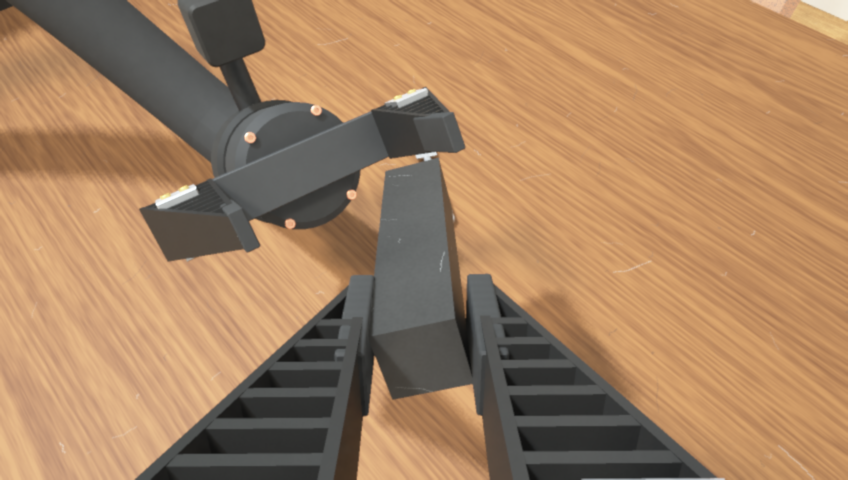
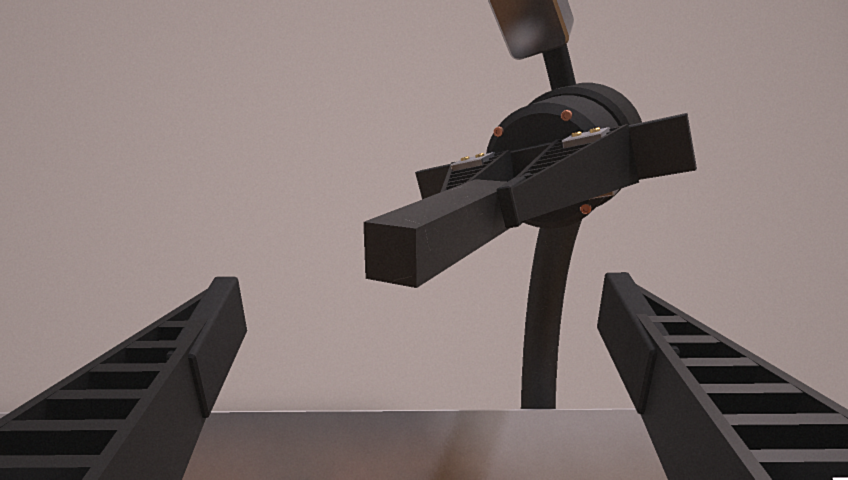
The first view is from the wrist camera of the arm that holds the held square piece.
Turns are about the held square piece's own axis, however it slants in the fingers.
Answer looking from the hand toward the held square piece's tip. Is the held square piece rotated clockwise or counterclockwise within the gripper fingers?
Counterclockwise
